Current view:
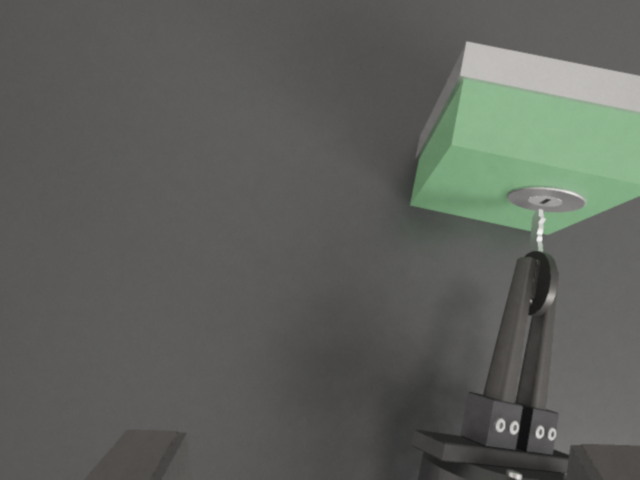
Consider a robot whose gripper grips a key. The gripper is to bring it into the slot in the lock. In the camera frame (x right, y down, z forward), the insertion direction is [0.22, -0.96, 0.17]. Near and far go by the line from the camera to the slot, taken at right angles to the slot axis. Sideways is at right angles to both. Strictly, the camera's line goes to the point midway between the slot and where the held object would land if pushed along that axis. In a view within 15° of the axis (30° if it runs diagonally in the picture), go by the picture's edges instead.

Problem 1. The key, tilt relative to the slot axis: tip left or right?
left
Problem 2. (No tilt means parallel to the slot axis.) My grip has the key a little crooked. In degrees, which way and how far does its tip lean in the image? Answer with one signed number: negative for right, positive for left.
4°
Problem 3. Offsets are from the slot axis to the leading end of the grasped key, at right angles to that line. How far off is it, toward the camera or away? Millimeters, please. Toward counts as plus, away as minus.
-4.1 mm
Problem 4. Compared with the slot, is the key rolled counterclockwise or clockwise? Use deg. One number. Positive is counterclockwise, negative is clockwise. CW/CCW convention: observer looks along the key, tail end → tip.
-9
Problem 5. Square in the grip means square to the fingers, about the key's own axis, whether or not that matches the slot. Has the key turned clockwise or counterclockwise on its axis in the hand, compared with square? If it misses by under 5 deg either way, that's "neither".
counterclockwise
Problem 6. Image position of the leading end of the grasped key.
(539, 210)
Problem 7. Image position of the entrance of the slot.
(545, 201)
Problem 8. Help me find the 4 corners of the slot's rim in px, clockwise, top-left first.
(538, 203), (546, 198), (551, 199), (543, 204)
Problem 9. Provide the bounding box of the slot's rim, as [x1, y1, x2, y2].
[538, 198, 551, 204]
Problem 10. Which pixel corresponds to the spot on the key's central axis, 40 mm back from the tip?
(532, 303)
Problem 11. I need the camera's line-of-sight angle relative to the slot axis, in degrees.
71 deg
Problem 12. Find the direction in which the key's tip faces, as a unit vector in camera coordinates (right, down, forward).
[0.15, -0.97, 0.18]
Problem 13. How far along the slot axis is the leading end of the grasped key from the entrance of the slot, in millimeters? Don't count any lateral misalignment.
2.8 mm
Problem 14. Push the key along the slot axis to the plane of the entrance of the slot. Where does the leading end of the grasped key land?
(540, 204)
